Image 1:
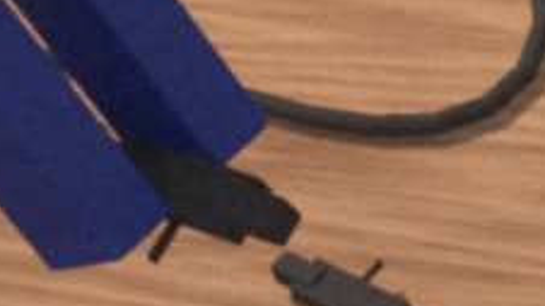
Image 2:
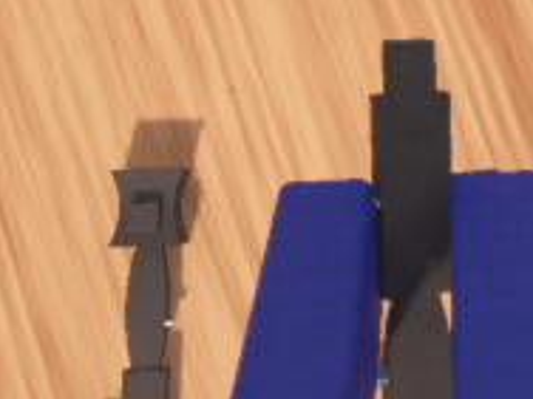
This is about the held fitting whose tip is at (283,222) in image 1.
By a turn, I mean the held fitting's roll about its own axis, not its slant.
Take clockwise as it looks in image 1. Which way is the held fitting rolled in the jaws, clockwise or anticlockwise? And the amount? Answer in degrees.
Anticlockwise, 21°

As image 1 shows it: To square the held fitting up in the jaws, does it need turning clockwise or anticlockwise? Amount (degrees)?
Clockwise, 21°

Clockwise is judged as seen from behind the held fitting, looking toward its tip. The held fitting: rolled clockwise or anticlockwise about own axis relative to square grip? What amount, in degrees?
Clockwise, 21°

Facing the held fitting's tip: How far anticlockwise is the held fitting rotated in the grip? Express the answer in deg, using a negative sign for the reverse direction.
+21
